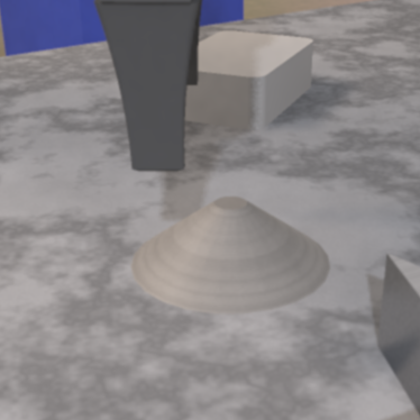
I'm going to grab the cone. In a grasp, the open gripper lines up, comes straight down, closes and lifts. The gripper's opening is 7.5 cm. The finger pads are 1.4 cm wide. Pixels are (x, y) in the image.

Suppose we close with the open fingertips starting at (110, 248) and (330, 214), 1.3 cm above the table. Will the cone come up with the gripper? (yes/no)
no
